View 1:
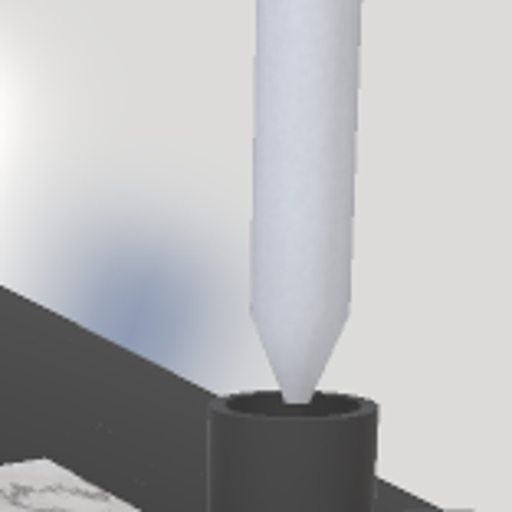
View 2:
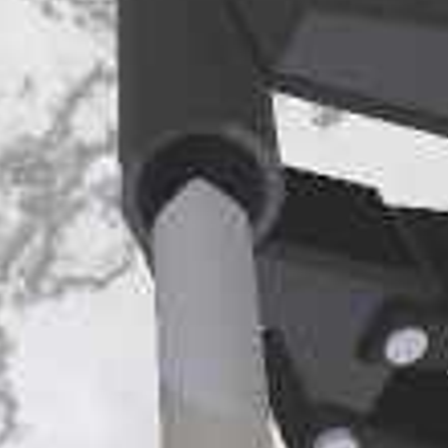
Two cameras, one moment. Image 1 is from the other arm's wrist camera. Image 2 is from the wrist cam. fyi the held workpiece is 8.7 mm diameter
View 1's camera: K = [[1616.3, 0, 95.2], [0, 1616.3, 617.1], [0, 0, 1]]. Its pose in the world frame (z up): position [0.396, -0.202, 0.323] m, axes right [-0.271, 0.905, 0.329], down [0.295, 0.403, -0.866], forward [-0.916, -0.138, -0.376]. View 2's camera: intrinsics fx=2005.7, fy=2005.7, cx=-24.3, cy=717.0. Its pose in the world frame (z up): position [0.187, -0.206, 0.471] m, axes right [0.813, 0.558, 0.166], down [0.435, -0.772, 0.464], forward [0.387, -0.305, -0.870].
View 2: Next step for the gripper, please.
It's lined up and straight, so push it straight in.
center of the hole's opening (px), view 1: [292, 404]
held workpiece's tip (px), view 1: [297, 401]
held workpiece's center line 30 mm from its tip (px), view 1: [307, 43]
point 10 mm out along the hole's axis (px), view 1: [296, 290]
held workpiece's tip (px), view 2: [197, 189]
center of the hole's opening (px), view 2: [201, 194]
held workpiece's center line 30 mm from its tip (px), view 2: [212, 380]
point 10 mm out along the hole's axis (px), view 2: [205, 253]
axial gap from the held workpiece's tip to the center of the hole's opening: 0 mm
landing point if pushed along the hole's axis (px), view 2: [197, 188]
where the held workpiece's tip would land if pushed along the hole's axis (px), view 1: [297, 403]
